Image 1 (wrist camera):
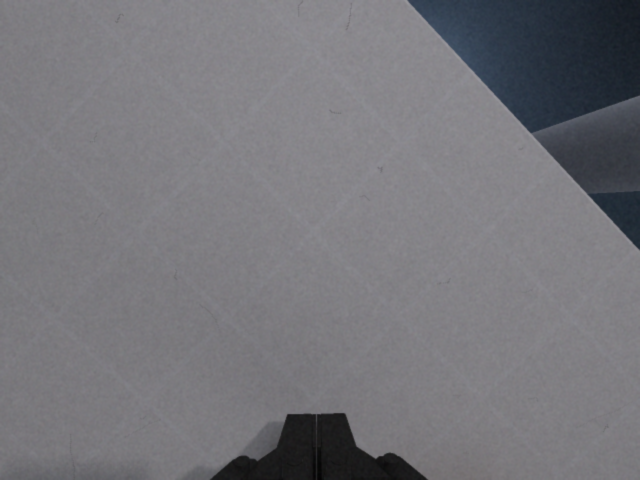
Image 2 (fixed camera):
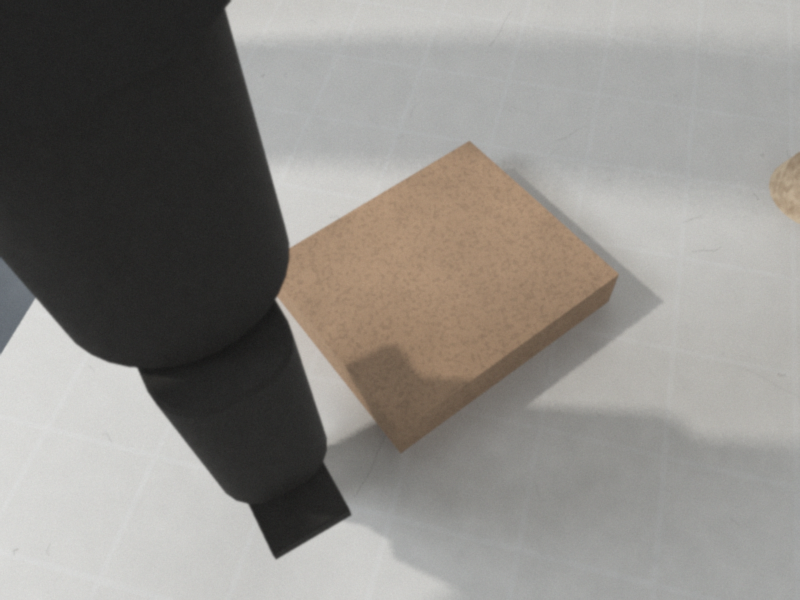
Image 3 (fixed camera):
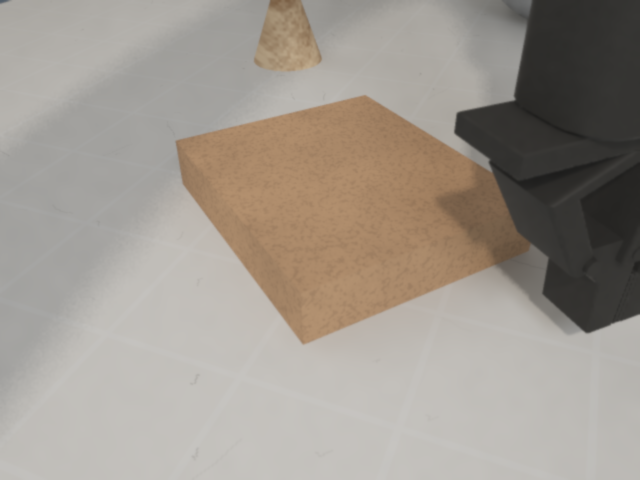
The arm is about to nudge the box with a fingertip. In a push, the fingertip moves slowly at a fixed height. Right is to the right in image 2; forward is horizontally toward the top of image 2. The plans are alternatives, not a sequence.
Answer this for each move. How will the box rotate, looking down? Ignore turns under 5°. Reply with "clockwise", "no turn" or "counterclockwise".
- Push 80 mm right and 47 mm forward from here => counterclockwise
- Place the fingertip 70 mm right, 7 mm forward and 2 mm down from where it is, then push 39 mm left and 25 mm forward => clockwise
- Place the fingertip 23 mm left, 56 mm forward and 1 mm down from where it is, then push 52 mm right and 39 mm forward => clockwise
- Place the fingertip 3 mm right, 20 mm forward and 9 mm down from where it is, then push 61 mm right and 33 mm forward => counterclockwise
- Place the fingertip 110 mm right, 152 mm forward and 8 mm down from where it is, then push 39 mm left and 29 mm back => counterclockwise
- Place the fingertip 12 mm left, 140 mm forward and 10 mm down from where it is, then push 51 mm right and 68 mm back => counterclockwise
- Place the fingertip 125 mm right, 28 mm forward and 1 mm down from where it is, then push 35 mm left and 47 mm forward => counterclockwise
